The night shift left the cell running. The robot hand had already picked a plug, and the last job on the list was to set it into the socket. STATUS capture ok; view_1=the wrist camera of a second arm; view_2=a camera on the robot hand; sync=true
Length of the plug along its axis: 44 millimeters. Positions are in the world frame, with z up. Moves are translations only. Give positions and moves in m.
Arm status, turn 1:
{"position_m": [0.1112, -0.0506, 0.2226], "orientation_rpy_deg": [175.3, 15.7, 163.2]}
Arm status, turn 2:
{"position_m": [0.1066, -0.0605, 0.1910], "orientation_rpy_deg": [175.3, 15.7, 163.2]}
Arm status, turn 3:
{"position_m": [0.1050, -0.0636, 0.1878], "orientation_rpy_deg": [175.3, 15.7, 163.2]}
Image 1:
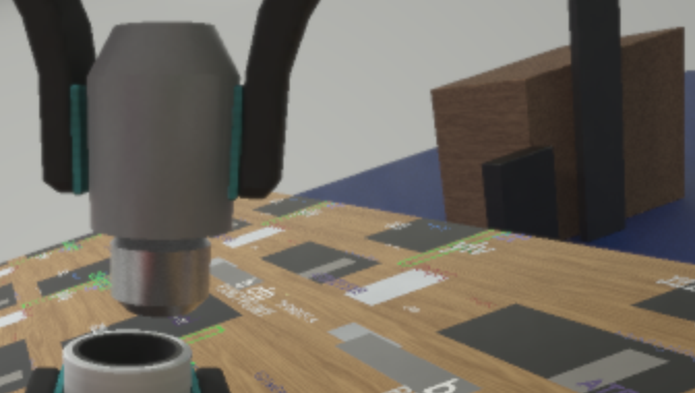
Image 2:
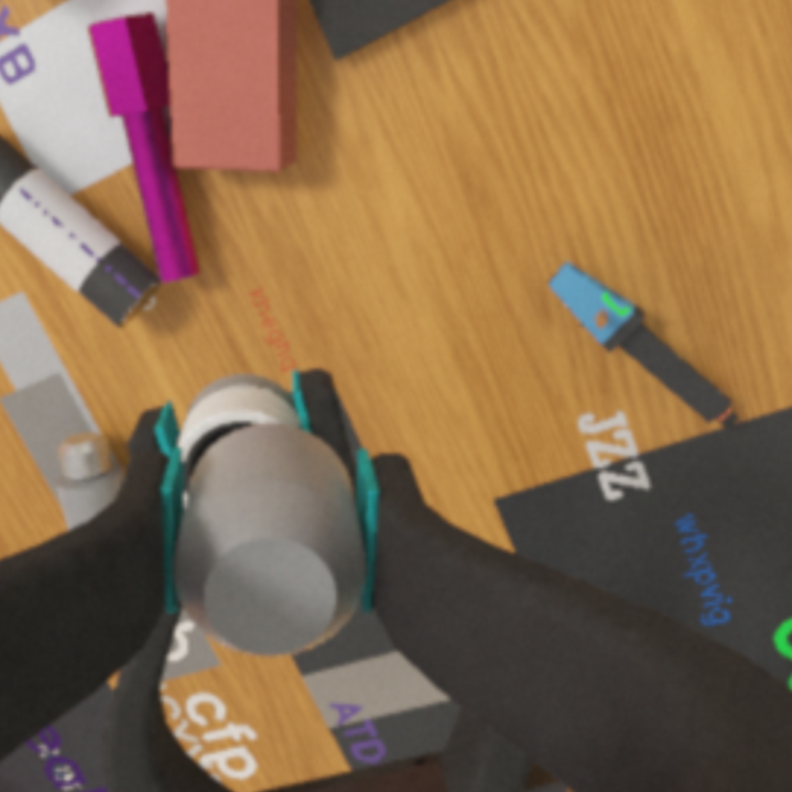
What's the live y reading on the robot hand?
-0.0636
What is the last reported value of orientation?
[175.3, 15.7, 163.2]
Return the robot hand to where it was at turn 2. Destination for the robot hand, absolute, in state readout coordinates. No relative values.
[0.1066, -0.0605, 0.1910]
